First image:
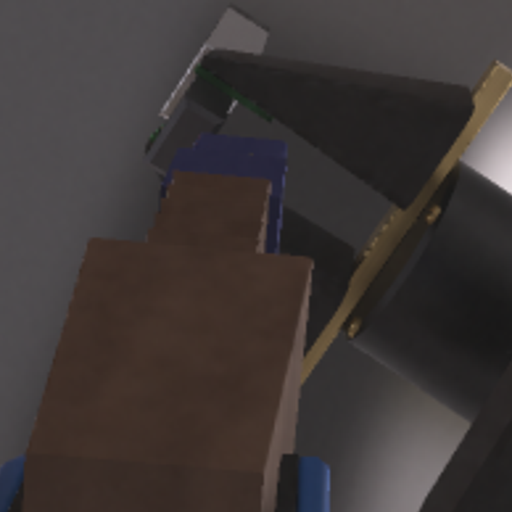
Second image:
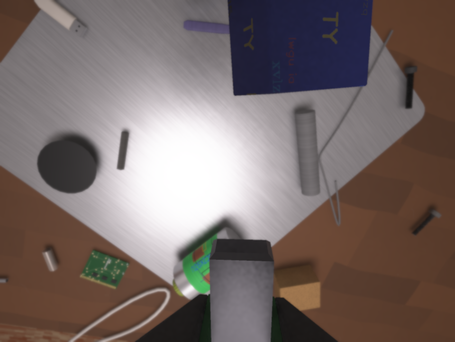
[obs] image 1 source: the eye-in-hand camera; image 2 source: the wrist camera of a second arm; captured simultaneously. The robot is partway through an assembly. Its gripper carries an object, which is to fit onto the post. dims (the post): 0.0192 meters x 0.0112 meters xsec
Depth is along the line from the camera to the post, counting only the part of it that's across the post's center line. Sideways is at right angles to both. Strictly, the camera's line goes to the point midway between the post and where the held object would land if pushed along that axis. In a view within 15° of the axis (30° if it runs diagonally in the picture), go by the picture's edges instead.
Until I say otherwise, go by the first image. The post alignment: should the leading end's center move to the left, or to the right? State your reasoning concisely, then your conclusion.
Leading end at [237, 198], post at [182, 143]
Gap along the axis ≈ 46.2 mm
Pushed straight on, it lands at [255, 129]
Its miss has a component of 63.1 px to the right
Scale that way ≈ 4.29 px/mm
Offset = 63.1 / 4.29 = 14.7 mm
=> Left

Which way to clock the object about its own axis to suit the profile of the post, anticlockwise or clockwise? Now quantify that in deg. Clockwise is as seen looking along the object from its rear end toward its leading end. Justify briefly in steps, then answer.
Across its leading end, its midline runs from [193, 194] to [282, 202]
Matched to the post, that would run from [199, 175] to [275, 221]
So it's rolled about 28° anticlockwise
=> Clockwise, 28 deg

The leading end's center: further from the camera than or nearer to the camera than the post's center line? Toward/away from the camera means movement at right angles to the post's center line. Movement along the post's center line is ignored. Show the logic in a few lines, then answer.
The first image: leading end at [237, 198], post at [182, 143]
The second image: leading end at [297, 91], post at [241, 245]
Let g be the gap along the axis, d the offset away from the first image's camera, and s the offset to the right in the first image
s ≈ 14.7 mm
In the first image it looks 4.7 mm out along the axis: 0.32 g + 0.94 d - 0.09 s = 4.7
In the second image it looks 33.3 mm out along the axis: 0.86 g - 0.11 d - 0.5 s = 33.3
Solving: g = 46.1 mm, d = -9.3 mm
=> Nearer

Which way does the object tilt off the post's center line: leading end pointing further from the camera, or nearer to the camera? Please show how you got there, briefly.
If it were straight, the object would be seen about 20° from end-on
It's seen about 24° from end-on
Its rear end leans 24 - 20 = 4° further from the camera, so its leading end points nearer to the camera
=> Nearer

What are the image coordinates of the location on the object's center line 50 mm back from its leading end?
[199, 348]

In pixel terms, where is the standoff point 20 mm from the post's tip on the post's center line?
[168, 171]

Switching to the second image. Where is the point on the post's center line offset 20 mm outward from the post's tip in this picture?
[242, 185]

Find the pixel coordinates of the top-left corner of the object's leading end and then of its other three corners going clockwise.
[231, 96], [314, 89], [369, 85], [271, 94]

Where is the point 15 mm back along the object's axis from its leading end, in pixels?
[297, 15]

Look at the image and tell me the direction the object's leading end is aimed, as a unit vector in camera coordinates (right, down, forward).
[0.07, 0.96, 0.28]

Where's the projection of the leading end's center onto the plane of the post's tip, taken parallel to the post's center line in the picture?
[286, 271]

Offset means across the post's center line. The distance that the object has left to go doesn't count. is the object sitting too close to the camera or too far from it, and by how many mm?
too close to the camera, 11.3 mm

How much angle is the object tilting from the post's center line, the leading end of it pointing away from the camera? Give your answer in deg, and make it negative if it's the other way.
2
